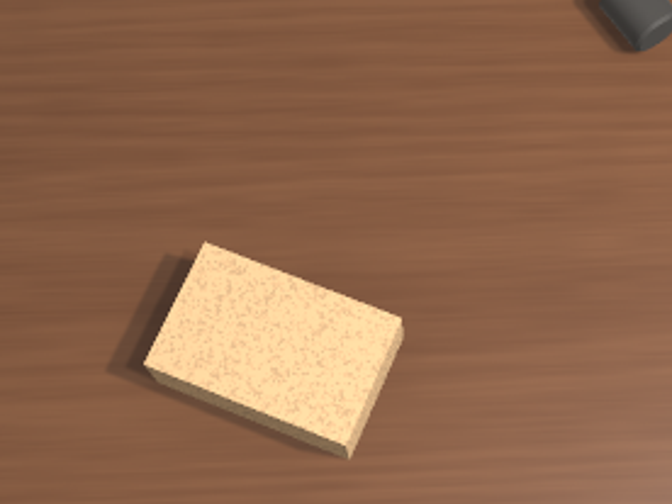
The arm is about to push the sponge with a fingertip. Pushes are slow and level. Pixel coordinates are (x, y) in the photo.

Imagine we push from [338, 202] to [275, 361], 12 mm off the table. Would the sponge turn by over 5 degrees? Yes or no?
No
